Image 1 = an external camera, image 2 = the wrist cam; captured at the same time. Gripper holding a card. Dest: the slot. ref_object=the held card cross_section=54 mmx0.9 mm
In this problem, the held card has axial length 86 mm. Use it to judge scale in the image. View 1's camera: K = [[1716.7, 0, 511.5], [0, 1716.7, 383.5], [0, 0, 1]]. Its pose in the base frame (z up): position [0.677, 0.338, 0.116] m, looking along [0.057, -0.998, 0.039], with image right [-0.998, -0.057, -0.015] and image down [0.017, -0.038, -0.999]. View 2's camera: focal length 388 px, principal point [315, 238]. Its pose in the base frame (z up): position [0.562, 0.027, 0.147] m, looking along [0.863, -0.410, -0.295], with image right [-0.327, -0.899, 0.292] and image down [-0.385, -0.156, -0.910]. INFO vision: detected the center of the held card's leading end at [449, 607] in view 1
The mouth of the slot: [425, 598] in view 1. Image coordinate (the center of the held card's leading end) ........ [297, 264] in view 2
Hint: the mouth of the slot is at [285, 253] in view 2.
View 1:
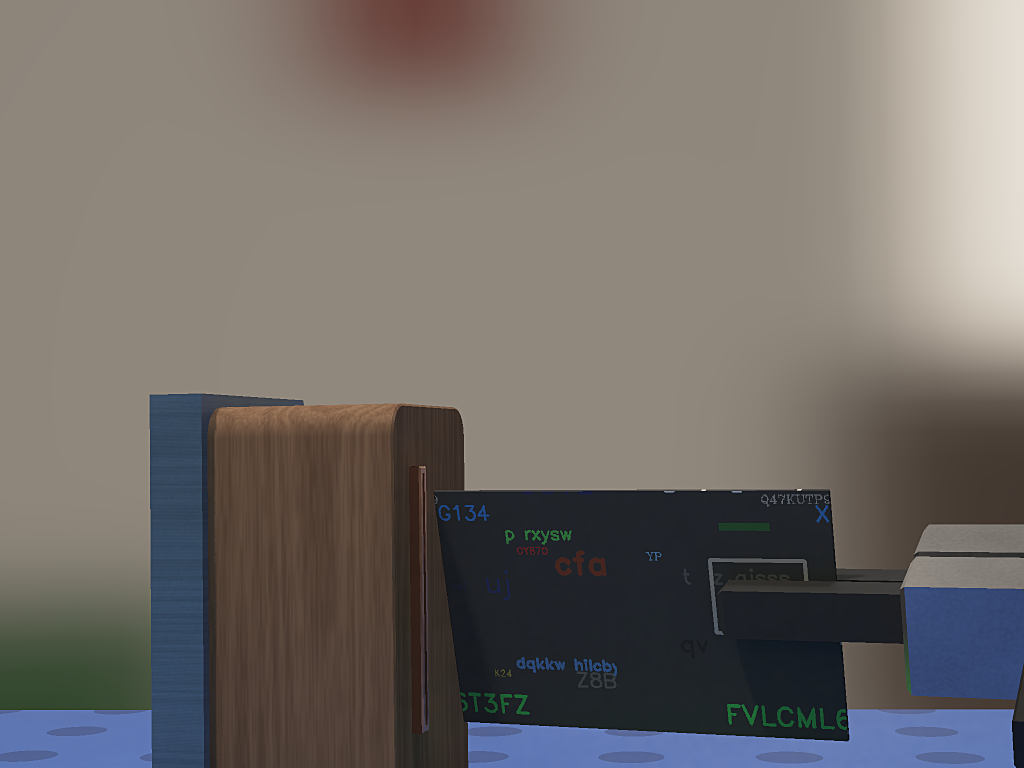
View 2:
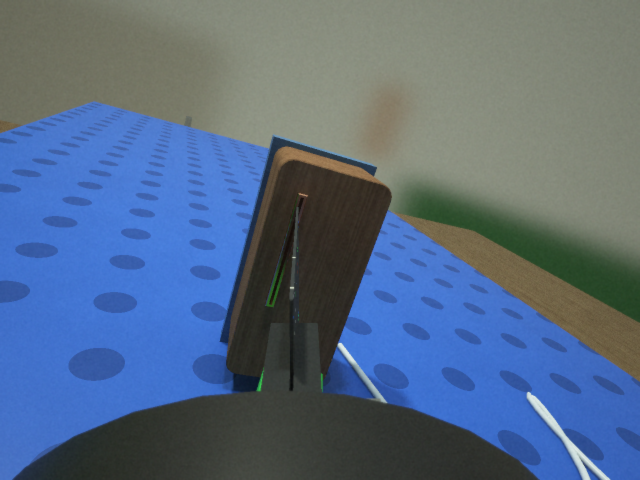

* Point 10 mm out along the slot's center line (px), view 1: [469, 599]
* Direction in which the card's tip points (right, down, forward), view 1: [-0.93, 0.03, 0.37]
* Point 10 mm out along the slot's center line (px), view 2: [287, 262]
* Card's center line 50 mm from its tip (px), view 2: [295, 321]
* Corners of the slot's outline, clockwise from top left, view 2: [300, 199], [303, 200], [272, 303], [269, 302]
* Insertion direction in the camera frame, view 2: [-0.14, -0.35, 0.93]
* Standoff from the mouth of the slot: 4 mm
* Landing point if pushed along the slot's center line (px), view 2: [297, 261]
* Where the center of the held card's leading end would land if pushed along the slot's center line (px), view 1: [433, 607]
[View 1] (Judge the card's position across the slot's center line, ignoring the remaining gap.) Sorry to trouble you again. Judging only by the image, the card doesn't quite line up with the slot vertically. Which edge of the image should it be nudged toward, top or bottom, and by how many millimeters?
Top, 2 mm
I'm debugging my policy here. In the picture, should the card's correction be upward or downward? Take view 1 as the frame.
Upward
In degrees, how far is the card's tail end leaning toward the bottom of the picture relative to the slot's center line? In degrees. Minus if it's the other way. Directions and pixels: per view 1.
0.8
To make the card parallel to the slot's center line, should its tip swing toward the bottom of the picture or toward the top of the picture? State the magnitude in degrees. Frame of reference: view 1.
Down, 0.8°
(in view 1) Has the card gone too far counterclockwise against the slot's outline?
Yes
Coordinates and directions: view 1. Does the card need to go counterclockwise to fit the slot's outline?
No
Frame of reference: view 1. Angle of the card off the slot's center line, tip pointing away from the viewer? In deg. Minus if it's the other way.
6.9
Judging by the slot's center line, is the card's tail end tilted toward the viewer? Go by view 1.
Yes
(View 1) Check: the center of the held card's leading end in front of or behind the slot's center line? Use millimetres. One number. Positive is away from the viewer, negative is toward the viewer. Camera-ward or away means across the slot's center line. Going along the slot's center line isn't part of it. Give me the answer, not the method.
6
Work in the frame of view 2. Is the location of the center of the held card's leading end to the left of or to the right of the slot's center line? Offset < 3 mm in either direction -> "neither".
Right
